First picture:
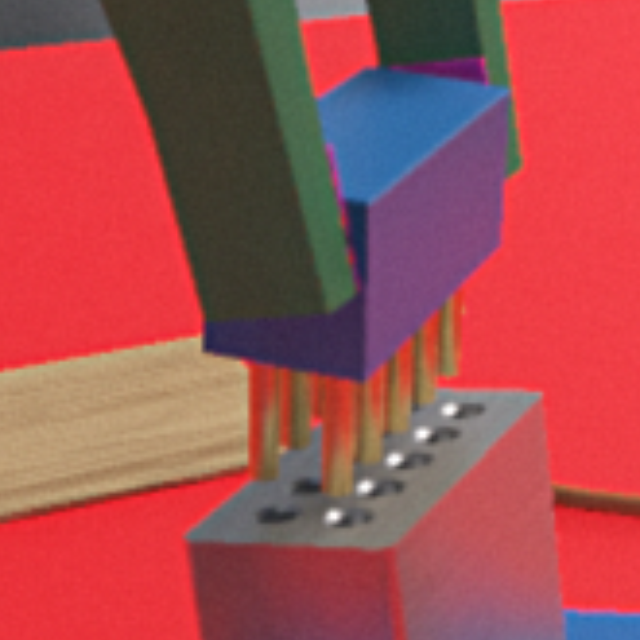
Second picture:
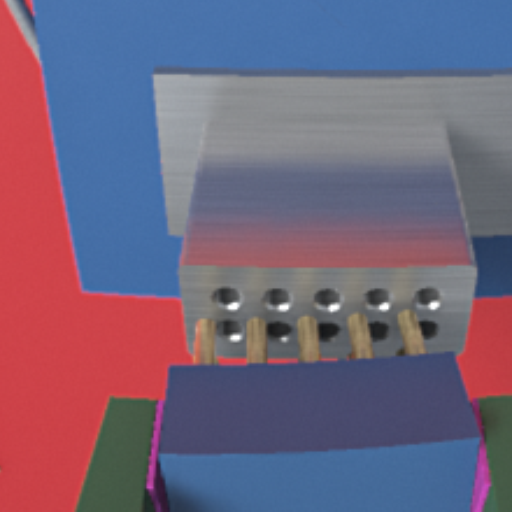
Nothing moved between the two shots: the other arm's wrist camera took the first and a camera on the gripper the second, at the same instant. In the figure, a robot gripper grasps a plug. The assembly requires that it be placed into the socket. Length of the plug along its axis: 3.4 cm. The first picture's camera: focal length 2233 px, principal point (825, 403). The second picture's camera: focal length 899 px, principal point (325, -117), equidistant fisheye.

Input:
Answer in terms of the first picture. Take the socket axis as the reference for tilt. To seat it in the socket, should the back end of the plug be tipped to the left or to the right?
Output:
left
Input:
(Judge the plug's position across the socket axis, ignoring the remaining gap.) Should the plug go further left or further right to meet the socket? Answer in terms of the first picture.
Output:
right
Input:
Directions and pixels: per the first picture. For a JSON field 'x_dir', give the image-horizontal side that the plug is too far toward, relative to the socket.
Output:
left
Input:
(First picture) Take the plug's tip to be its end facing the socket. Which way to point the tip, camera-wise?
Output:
Toward the camera.
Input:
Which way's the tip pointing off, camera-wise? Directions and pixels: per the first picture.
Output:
Away from the camera.
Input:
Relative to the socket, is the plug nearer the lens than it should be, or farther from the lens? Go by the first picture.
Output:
Farther
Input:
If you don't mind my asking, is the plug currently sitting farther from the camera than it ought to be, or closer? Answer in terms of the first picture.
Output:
farther
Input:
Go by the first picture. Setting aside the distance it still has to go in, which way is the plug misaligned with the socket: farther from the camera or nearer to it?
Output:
Farther
